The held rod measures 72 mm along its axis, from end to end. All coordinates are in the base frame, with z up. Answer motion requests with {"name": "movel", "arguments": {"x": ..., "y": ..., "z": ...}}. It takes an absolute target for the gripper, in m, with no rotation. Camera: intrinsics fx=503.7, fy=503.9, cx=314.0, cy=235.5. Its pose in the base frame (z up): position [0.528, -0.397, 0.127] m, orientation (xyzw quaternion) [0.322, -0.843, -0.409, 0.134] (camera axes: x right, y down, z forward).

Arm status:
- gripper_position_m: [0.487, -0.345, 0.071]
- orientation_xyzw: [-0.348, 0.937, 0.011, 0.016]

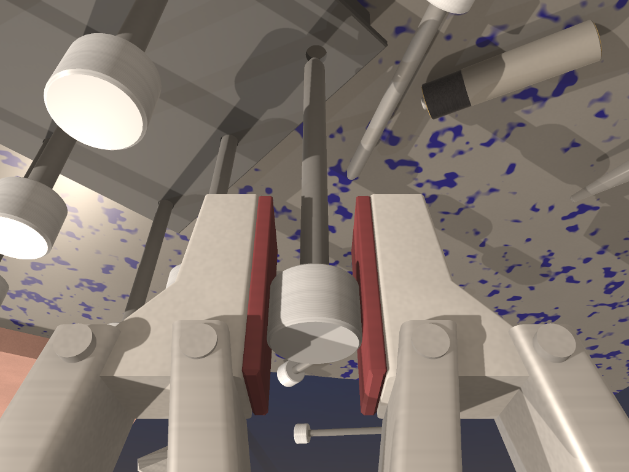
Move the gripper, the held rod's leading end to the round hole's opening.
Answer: {"name": "movel", "arguments": {"x": 0.485, "y": -0.343, "z": 0.064}}
